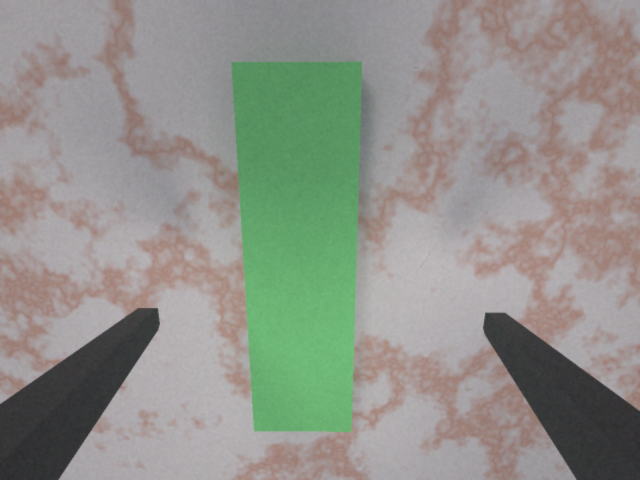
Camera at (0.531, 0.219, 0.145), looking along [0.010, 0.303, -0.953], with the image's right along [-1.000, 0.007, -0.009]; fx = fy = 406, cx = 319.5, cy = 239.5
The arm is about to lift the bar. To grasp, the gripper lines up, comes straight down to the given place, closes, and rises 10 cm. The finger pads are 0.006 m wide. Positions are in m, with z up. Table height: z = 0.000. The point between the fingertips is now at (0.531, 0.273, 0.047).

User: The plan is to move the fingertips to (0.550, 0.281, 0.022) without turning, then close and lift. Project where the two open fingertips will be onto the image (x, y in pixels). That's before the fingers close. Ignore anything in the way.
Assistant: (134, 300) and (396, 304)

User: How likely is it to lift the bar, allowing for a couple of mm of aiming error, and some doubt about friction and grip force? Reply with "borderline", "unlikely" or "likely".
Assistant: unlikely
